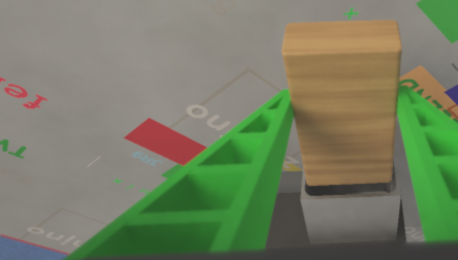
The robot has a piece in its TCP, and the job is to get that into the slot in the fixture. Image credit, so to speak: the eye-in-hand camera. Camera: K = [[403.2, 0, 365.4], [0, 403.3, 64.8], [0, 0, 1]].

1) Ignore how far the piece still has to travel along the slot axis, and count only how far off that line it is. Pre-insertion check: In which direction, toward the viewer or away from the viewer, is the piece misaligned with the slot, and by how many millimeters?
Toward the viewer, 2.0 mm
